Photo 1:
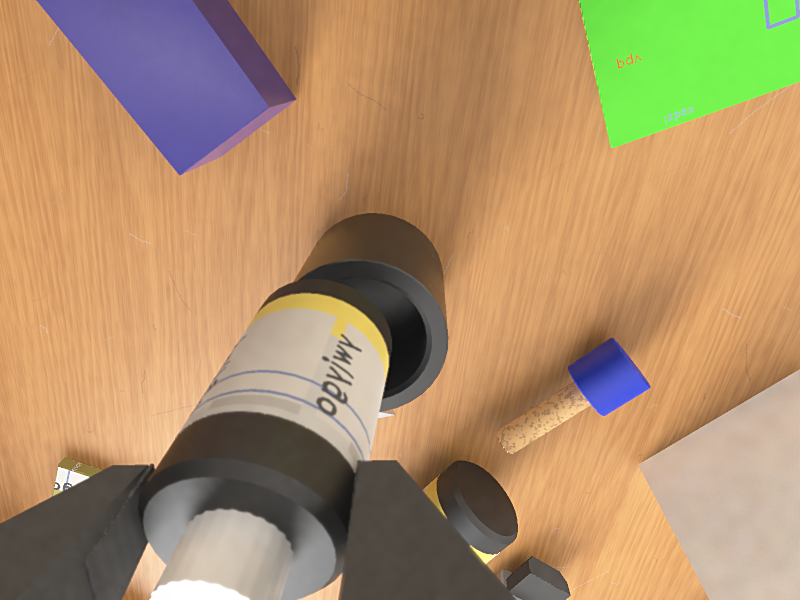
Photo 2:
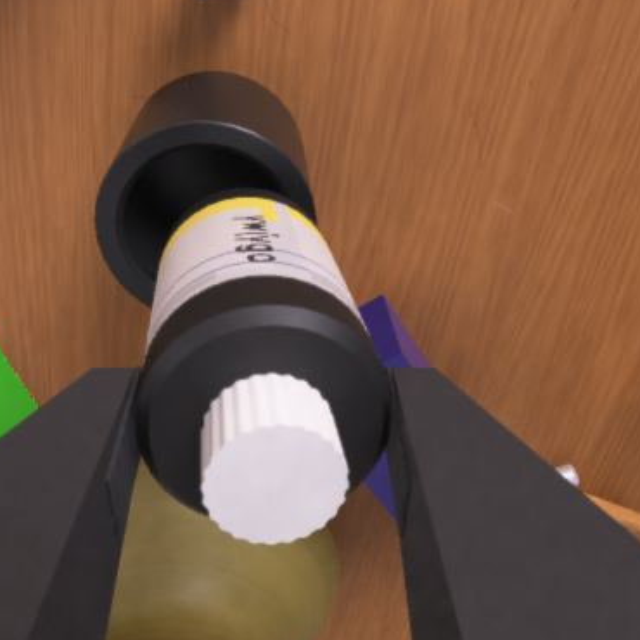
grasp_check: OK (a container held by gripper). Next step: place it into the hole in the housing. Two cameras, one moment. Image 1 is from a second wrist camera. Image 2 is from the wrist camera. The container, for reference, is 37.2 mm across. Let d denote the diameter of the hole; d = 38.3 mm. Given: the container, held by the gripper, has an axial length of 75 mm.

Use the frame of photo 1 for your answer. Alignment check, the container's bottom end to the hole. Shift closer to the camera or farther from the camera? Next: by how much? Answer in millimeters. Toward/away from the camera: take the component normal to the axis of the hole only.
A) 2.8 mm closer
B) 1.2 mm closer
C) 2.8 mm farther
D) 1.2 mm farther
C
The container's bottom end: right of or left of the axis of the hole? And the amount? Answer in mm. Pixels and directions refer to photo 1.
10.0 mm left
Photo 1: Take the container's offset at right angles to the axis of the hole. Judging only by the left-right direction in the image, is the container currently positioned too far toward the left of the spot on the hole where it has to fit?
Yes
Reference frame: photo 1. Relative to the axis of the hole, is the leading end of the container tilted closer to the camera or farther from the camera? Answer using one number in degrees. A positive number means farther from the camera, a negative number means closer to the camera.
-7
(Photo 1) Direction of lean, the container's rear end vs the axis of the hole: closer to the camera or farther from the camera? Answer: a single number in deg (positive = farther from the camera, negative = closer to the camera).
7
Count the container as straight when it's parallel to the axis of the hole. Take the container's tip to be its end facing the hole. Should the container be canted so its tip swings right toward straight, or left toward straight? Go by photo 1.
Left
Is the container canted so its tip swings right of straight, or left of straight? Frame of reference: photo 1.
Right
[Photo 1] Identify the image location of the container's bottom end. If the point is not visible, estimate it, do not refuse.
[325, 335]
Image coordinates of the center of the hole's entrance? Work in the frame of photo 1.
[360, 341]
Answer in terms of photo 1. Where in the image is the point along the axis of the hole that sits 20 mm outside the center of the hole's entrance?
[351, 379]
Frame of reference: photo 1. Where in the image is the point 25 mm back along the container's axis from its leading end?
[300, 396]
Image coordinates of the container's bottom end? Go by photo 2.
[245, 266]
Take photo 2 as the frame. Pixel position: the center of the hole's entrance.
[206, 230]
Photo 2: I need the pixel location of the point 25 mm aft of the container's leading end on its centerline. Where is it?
[251, 314]
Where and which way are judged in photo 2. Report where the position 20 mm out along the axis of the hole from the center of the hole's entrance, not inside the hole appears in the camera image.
[201, 271]
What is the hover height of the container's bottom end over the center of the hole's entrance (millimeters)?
7.1
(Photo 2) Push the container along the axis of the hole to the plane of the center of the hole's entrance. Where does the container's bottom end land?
[245, 252]
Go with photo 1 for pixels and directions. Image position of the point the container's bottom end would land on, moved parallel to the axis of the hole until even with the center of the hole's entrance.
[329, 323]
